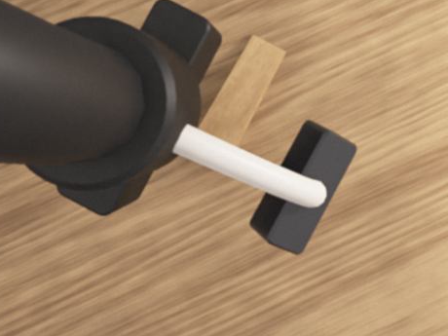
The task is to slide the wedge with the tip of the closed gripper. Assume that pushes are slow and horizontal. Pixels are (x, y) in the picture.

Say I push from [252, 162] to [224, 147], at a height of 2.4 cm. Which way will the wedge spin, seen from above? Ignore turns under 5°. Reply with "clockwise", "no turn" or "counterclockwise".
clockwise
